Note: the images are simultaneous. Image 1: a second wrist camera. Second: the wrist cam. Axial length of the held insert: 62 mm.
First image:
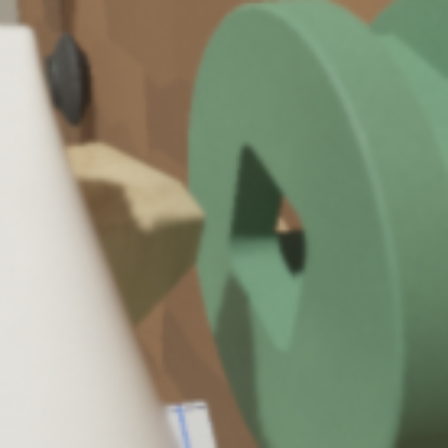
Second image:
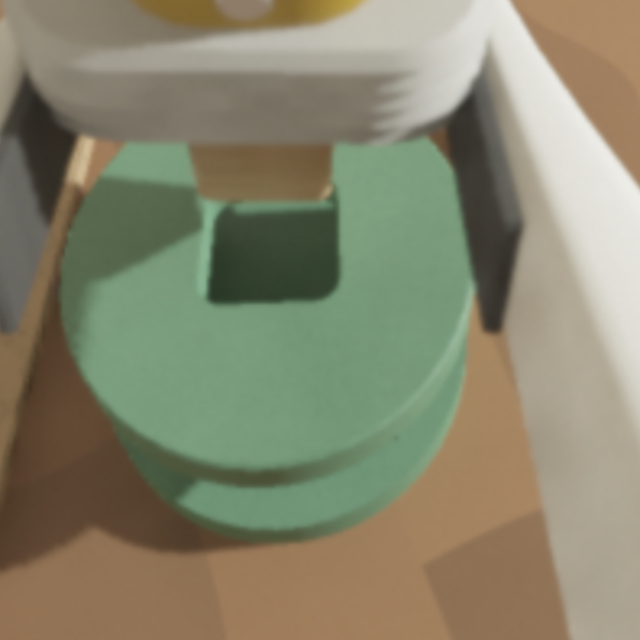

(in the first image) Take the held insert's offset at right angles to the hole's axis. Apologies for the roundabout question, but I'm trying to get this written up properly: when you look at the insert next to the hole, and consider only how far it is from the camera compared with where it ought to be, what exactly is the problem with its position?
It's too far from the camera
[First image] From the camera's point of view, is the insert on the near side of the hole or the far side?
The far side.
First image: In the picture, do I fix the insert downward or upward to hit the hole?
Fix it downward in the picture.
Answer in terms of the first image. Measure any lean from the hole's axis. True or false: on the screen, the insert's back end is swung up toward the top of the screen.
False
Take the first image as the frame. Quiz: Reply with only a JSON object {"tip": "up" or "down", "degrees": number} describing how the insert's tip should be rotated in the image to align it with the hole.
{"tip": "down", "degrees": 2}
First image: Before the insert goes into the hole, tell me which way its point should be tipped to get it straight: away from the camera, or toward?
Toward
